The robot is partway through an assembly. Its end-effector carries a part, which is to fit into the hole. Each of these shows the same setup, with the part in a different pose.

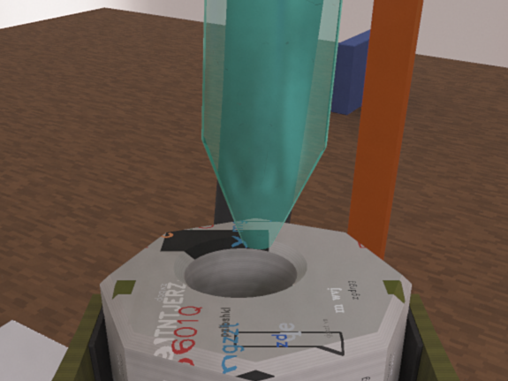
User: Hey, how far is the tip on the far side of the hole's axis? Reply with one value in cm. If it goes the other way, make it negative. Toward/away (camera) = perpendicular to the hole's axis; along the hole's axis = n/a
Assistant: -0.56

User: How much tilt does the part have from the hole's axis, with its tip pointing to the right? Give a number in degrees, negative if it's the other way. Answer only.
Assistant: -3

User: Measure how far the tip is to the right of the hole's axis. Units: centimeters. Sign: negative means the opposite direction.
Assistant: 0.34
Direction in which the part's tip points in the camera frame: [-0.06, 0.90, 0.44]

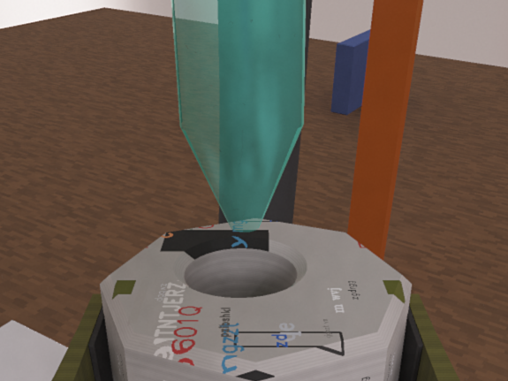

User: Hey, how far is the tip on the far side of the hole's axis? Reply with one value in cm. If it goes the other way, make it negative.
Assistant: -0.33

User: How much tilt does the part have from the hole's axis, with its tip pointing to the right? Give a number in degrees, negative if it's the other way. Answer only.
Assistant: 1

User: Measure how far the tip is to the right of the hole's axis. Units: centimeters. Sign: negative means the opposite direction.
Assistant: 0.10
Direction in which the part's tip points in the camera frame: [0.02, 0.91, 0.42]

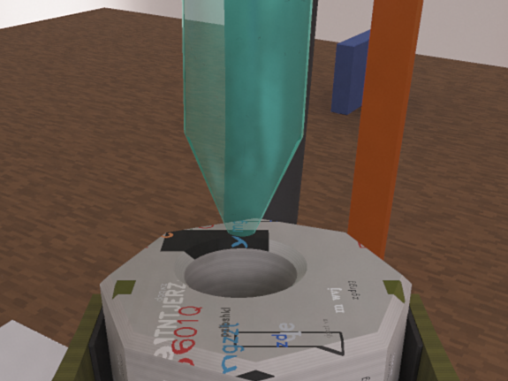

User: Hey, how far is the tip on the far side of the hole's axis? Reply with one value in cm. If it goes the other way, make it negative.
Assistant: 0.05

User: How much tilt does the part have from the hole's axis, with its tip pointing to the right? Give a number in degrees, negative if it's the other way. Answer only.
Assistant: -2

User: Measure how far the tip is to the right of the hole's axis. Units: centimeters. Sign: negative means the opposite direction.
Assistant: 0.02
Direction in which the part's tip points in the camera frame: [-0.03, 0.90, 0.44]

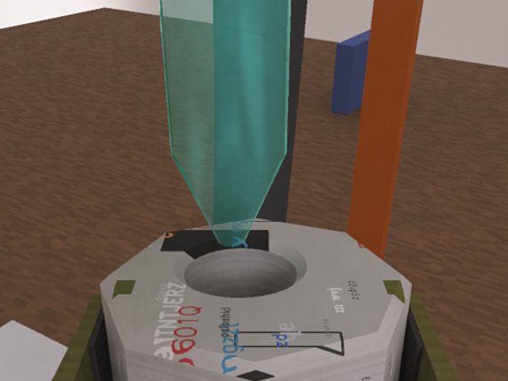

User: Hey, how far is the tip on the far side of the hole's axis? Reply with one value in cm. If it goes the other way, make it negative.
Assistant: 0.48

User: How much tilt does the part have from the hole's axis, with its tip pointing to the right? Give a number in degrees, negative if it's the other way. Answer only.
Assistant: 0

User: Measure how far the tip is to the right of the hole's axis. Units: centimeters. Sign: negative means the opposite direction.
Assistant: -0.18
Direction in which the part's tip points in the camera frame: [0.00, 0.84, 0.54]

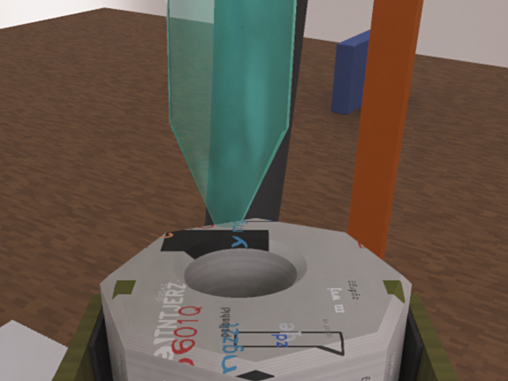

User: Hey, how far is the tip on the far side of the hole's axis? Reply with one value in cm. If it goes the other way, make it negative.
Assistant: 0.14

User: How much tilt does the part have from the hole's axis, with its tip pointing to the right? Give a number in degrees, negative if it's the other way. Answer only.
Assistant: -2

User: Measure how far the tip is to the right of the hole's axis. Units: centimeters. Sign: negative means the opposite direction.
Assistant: -0.25
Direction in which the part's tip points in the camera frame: [-0.04, 0.90, 0.44]

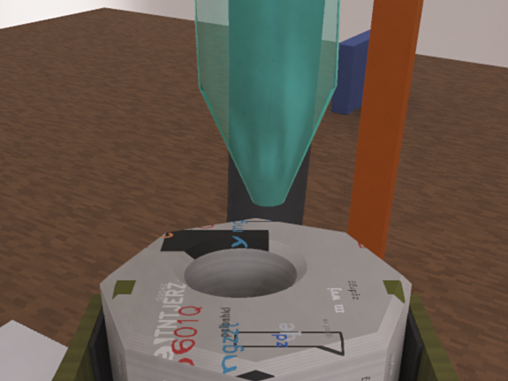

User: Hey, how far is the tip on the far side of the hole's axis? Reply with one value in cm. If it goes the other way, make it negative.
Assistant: -1.10

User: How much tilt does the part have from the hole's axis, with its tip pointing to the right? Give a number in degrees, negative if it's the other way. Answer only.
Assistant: 1

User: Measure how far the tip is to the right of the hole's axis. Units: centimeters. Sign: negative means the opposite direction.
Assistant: 0.54
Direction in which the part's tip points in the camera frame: [0.02, 0.89, 0.46]
